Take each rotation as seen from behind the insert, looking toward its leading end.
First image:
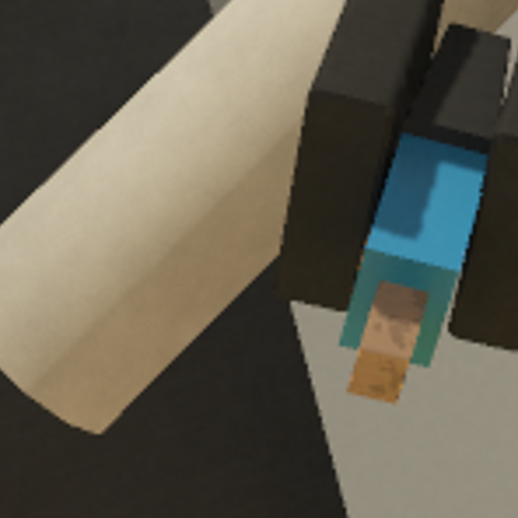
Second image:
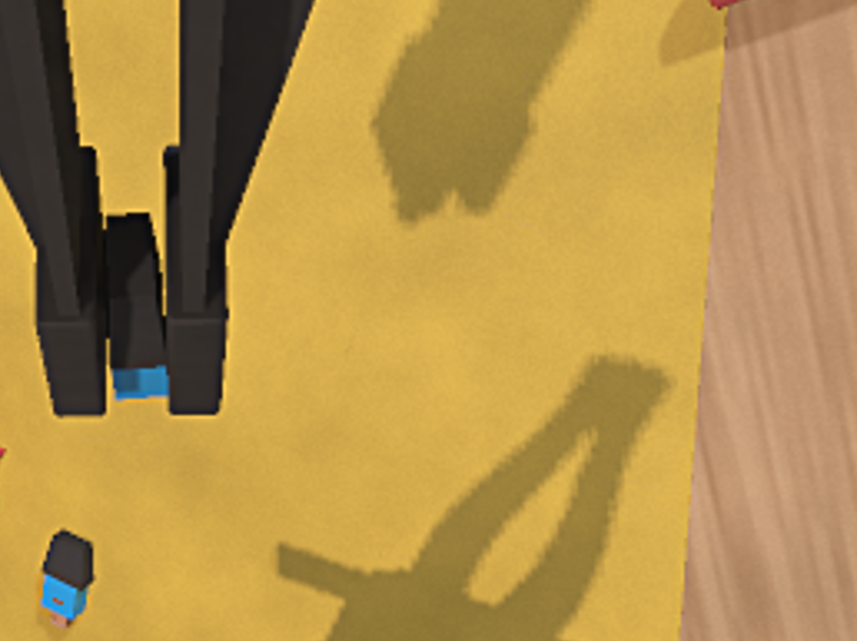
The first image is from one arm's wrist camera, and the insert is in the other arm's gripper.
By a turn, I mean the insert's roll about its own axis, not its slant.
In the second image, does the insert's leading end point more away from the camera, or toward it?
away
